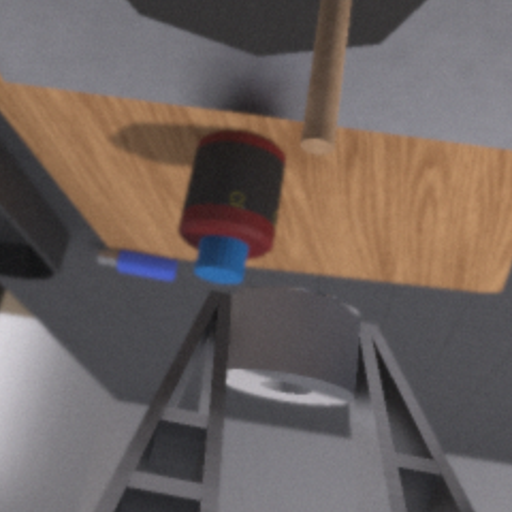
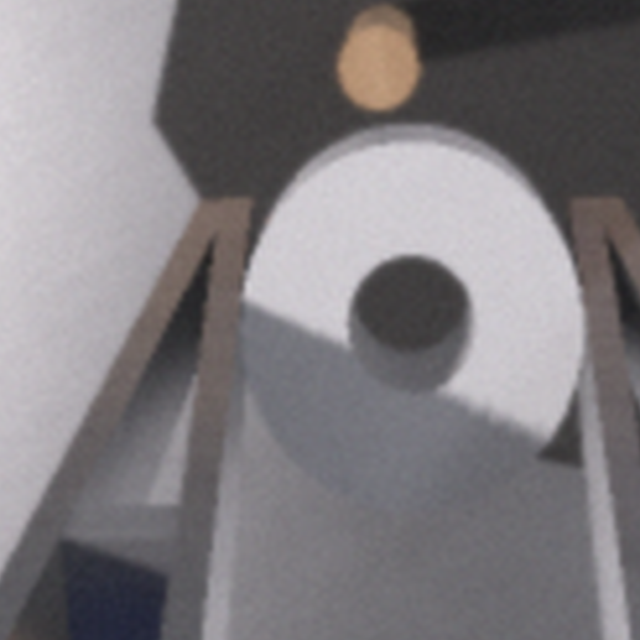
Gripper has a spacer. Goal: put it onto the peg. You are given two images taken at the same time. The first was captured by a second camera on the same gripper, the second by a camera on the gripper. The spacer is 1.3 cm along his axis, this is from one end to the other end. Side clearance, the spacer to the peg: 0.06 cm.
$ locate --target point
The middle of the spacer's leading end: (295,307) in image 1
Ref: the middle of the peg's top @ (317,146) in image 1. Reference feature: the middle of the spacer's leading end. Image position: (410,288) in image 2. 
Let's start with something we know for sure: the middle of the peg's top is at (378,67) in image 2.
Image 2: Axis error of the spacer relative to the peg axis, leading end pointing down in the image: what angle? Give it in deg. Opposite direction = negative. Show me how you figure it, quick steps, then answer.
Leading end at (410,288)
10 mm back along its center line: (411,314)
If it were straight, that would be at (411,314)
The difference has a component of 0.0 px up in the image
At about 15.44 px/mm, that's 0.0 / 15.44 = 0.0 mm
Its tail end leans asin(0.0 / 10) = 0° that way
=> 0

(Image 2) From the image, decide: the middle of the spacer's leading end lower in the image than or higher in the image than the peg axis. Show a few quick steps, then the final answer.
Leading end at (410,288), peg at (378,67)
Gap along the axis ≈ 38.6 mm
Pushed straight on, it lands at (407,213)
Its miss has a component of 145.4 px down in the image
Scale that way ≈ 11.06 px/mm
Offset = 145.4 / 11.06 = 13.1 mm
=> Lower
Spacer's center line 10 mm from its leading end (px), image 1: (288,367)
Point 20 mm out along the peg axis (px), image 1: (306,233)
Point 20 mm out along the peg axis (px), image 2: (376,84)
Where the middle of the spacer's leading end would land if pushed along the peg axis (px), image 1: (320,118)
